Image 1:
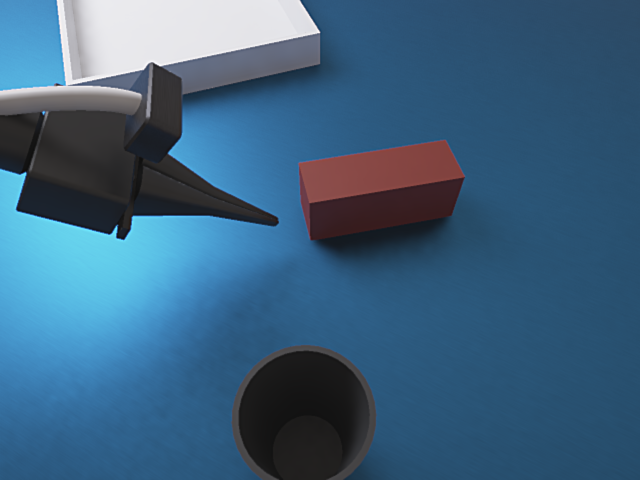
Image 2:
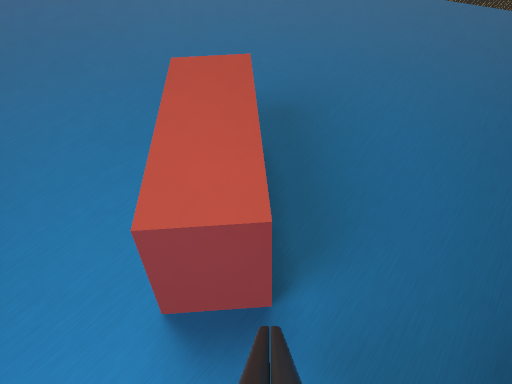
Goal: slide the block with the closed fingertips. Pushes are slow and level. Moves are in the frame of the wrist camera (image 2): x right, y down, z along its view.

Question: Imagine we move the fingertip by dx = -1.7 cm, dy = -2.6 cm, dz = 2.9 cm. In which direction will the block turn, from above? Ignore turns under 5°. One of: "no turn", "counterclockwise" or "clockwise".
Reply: no turn
